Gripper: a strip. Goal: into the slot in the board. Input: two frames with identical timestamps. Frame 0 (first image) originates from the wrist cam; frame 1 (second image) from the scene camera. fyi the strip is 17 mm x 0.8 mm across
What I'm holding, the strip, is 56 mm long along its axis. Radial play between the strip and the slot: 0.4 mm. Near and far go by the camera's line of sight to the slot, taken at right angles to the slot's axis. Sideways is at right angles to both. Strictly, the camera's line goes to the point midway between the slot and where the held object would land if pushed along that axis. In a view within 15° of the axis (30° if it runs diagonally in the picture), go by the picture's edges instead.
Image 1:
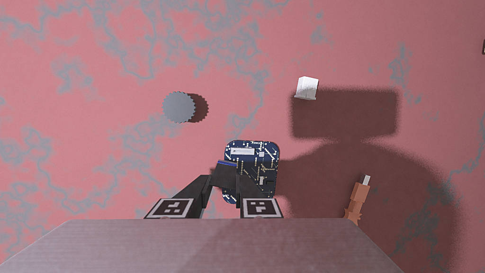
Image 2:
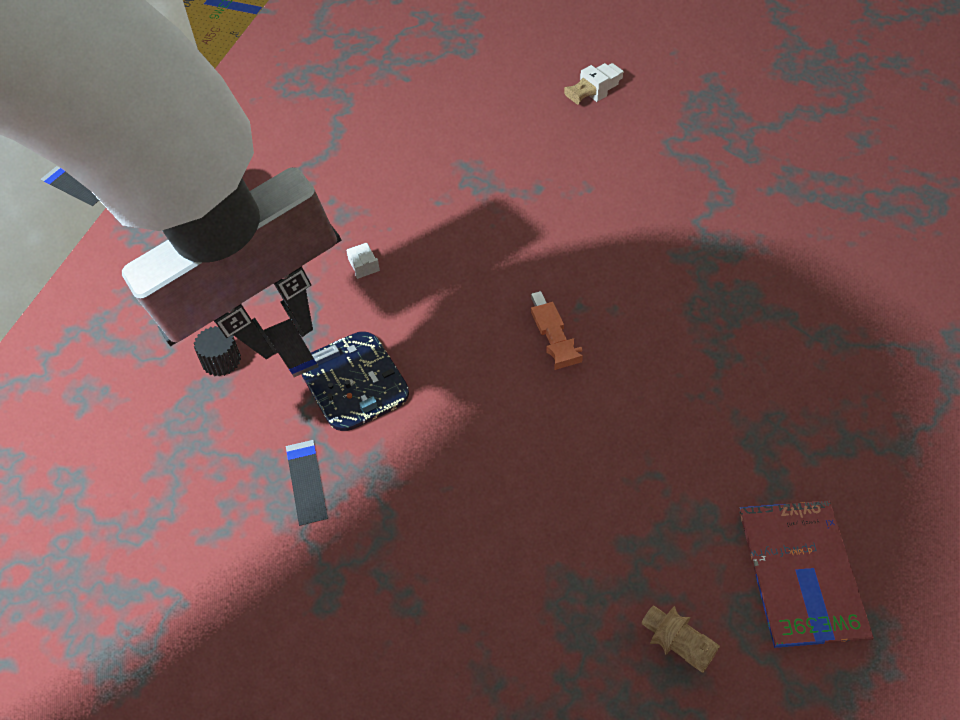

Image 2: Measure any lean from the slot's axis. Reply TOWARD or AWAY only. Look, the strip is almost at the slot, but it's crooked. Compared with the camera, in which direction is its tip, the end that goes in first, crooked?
AWAY
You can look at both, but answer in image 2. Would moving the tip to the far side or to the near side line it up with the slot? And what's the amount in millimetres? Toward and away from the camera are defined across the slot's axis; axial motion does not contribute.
Far side, 12.0 mm
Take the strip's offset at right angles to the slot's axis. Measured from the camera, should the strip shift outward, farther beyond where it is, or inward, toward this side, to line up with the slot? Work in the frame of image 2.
Outward
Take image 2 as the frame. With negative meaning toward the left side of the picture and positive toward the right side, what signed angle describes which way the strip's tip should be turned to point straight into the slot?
-9°
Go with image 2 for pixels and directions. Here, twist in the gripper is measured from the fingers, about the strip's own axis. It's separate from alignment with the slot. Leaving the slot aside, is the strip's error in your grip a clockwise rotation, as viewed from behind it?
Yes
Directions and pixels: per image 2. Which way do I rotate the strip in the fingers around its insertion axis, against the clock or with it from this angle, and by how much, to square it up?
Against the clock, 12°
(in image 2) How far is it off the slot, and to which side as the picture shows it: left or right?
12.1 mm to the left
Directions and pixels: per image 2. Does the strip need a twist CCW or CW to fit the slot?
It needs an 8° twist CCW.
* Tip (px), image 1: (227, 161)
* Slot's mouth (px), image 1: (243, 151)
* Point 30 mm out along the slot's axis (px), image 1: (250, 160)
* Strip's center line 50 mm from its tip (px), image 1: (223, 184)
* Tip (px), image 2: (306, 371)
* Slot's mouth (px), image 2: (321, 354)
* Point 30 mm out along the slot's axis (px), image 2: (313, 325)
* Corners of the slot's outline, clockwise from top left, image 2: (308, 359), (333, 347), (334, 349), (309, 360)
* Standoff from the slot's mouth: 2.2 mm
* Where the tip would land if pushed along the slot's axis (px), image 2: (306, 373)
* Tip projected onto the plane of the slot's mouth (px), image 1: (227, 160)
